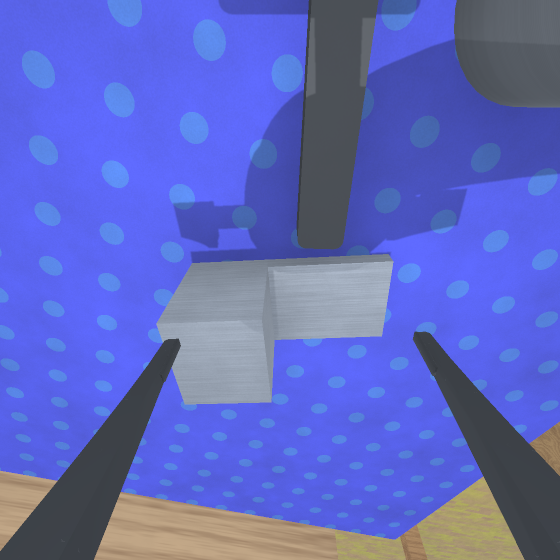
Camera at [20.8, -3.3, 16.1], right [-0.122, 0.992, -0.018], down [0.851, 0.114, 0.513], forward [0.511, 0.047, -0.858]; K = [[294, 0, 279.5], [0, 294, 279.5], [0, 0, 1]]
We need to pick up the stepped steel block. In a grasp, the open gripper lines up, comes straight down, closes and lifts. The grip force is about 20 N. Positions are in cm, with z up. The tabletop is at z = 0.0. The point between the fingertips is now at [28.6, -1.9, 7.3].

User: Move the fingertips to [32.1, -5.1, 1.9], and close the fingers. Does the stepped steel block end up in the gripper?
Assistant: Yes

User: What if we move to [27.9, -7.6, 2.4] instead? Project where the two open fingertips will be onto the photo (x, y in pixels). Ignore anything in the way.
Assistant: [98, 256] and [273, 248]

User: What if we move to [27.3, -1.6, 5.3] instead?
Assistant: [198, 289] and [414, 281]
